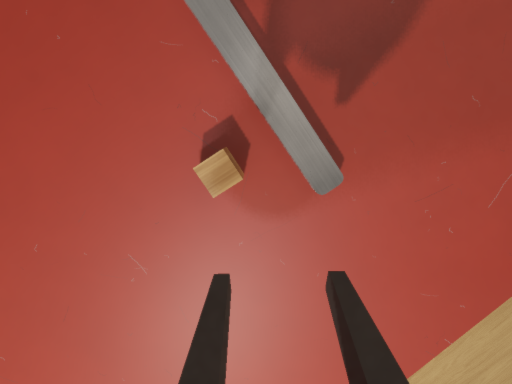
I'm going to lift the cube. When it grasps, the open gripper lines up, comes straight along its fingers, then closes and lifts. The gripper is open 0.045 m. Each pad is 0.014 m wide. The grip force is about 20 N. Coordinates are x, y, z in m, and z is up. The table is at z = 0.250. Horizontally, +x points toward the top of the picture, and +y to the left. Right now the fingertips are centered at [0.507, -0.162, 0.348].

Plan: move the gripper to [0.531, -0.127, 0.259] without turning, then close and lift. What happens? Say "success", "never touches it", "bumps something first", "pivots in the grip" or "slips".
slips

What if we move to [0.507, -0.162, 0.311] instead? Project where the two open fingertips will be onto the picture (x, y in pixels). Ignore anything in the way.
[235, 247] and [310, 246]
